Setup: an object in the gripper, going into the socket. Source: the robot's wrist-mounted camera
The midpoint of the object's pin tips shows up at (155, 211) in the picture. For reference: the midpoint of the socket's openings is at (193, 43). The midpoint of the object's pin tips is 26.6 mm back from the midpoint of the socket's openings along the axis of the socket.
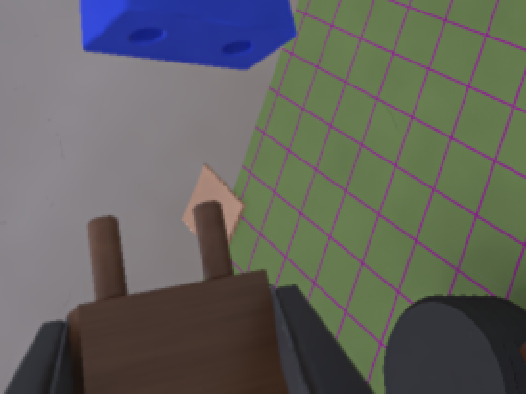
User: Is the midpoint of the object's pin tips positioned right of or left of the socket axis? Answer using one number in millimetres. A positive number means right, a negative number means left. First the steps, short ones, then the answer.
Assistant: Tip at (155, 211), socket at (193, 43)
Gap along the axis ≈ 26.6 mm
Pushed straight in, it lands at (142, 86)
Its miss has a component of 56.2 px left
Scale that way ≈ 4.81 px/mm
Offset = 56.2 / 4.81 = 11.7 mm
So: -11.7
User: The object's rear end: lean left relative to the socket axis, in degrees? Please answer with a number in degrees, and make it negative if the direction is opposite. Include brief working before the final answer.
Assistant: Tip at (155, 211)
30 mm back along its center line: (181, 381)
If it were straight, that would be at (173, 382)
The difference has a component of 7.6 px right
At about 5.61 px/mm, that's 7.6 / 5.61 = 1.4 mm
Its rear end leans asin(1.4 / 30) = 3° that way, so its tip points left
So: -3
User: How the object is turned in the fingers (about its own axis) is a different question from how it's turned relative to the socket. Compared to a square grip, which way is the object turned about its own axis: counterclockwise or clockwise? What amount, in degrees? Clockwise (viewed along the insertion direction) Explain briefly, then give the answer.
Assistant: Across its tip, its midline runs from (87, 221) to (219, 201)
Square in the fingers, that would run from (87, 225) to (222, 196)
So it's rolled about 17° clockwise
So: 17° clockwise
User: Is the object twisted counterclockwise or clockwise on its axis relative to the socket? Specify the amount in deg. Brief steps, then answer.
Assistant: Across its tip, its midline runs from (87, 221) to (219, 201)
Matched to the socket, that would run from (94, 216) to (211, 206)
So it's rolled about 16° counterclockwise
So: 16° counterclockwise
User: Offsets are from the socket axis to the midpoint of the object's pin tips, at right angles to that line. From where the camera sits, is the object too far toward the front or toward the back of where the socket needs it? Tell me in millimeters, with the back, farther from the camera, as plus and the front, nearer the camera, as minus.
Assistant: +18.7 mm
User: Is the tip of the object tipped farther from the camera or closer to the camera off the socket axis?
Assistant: closer
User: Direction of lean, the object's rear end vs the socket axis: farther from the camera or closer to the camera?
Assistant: farther
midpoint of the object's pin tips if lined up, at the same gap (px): (213, 176)
